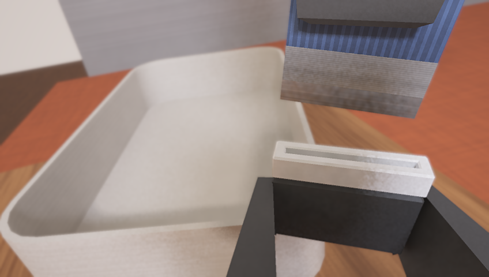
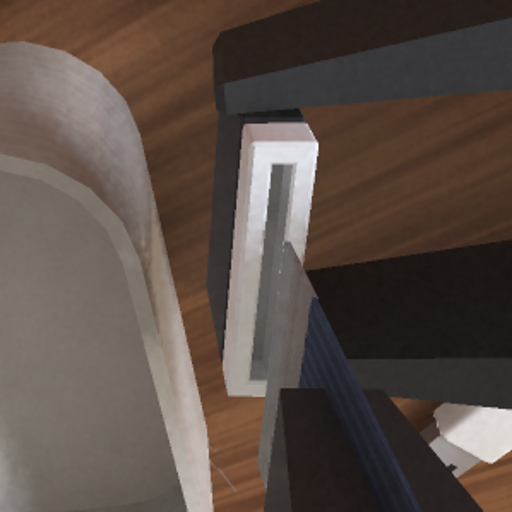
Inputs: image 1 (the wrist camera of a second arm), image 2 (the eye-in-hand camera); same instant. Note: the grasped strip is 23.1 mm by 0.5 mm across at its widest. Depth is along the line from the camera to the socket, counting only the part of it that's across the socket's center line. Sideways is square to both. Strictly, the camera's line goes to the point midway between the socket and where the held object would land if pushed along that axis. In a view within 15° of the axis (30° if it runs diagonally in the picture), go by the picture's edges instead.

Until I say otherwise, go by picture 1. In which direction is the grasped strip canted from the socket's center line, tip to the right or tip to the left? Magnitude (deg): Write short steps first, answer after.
Tip at (344, 108)
10 mm back along its center line: (358, 53)
If it were straight, that would be at (354, 52)
The difference has a component of 4.1 px to the right
At about 6.62 px/mm, that's 4.1 / 6.62 = 0.6 mm
Its back end leans asin(0.6 / 10) = 3° that way, so its tip points to the left
So: 3° left
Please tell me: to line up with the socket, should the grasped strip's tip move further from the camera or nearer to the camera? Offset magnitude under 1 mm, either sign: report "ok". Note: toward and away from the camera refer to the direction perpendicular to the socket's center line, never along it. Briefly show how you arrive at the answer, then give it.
Picture 1: tip at (344, 108), socket at (349, 156)
Picture 2: tip at (272, 358), socket at (270, 281)
Let g be the gap along the axis, d the offset away from picture 1's camera, and s the offset to the right in picture 1
s ≈ -2.5 mm
In picture 1 it looks 8.2 mm out along the axis: 0.8 g + 0.6 d + 0.01 s = 8.2
In picture 2 it looks -1.8 mm across the axis (right is positive): -0.89 d + 0.47 s = -1.8
Solving: g = 9.8 mm, d = 0.7 mm
So: ok
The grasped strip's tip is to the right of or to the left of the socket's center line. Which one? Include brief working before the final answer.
Tip at (344, 108), socket at (349, 156)
Gap along the axis ≈ 9.7 mm
Pushed straight in, it lands at (336, 151)
Its miss has a component of 13.5 px to the left
Scale that way ≈ 5.42 px/mm
Offset = 13.5 / 5.42 = 2.5 mm
So: left
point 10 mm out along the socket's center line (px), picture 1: (359, 111)
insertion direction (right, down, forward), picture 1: [0.03, 0.81, 0.59]
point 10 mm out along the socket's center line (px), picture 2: (288, 338)
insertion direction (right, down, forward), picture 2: [0.05, -0.50, 0.86]
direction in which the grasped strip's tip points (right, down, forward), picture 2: [0.03, -0.45, 0.89]
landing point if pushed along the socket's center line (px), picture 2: (256, 301)
